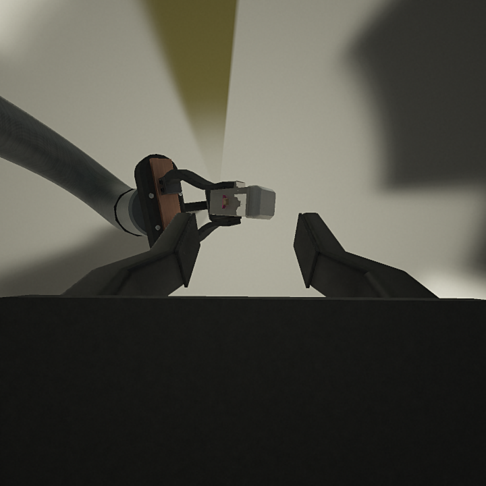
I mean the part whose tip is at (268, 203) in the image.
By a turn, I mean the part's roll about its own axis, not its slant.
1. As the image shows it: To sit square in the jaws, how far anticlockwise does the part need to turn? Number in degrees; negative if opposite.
11
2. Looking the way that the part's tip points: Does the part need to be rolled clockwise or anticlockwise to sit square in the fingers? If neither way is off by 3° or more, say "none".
clockwise
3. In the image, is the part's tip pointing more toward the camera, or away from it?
toward
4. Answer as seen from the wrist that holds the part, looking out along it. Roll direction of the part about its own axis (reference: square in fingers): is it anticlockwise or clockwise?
anticlockwise
